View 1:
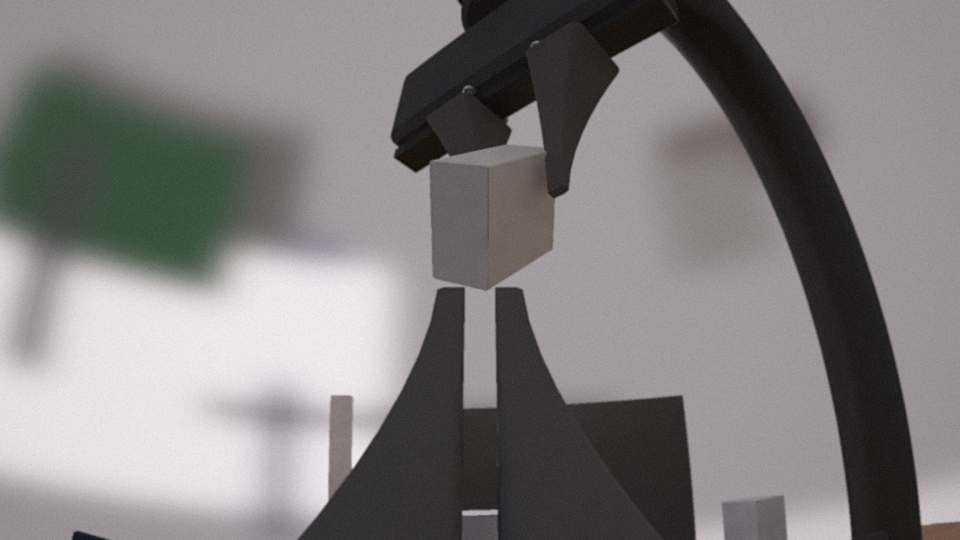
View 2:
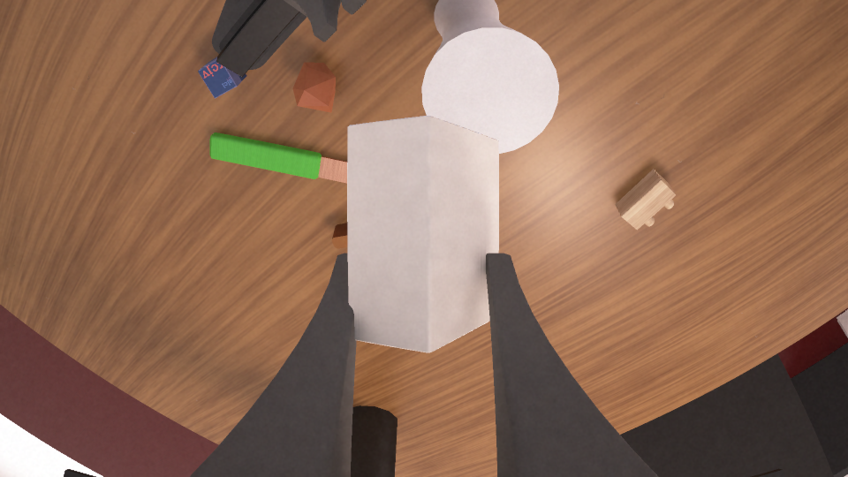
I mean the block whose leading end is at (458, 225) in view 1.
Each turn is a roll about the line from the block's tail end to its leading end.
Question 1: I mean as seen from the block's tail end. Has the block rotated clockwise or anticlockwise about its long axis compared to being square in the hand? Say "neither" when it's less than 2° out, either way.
anticlockwise
